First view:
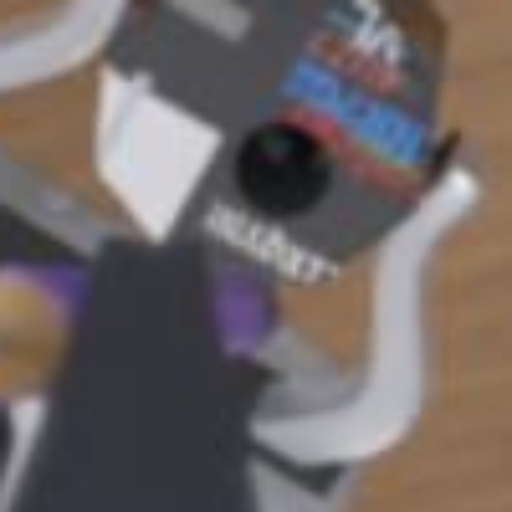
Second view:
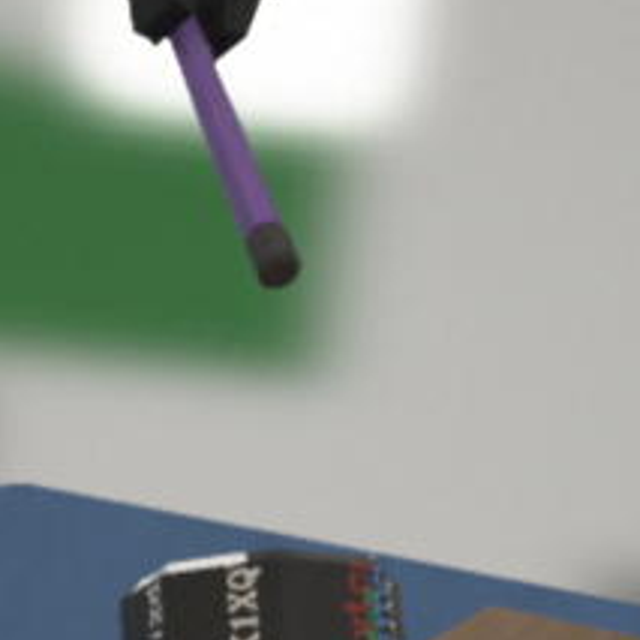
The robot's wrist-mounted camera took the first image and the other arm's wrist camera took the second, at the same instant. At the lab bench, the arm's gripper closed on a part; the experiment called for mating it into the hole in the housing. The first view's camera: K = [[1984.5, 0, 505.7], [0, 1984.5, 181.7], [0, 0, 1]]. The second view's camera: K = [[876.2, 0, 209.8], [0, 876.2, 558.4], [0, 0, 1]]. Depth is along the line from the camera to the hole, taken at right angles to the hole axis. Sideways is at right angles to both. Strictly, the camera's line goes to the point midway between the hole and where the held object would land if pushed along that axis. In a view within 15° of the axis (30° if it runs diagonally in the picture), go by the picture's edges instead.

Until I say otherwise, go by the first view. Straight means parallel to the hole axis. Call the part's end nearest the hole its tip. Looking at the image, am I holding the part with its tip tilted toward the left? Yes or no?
No
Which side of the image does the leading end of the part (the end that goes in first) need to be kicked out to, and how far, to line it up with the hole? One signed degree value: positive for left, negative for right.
8°
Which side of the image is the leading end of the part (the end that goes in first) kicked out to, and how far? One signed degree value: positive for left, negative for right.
-8°
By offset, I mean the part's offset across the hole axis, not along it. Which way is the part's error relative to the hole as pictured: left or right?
Right
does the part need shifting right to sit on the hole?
no
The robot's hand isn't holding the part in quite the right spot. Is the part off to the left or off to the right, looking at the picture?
It's off to the right.
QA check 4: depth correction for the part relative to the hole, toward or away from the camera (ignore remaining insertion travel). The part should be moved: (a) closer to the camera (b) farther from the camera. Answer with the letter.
b
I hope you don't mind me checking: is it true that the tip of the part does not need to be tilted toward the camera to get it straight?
No
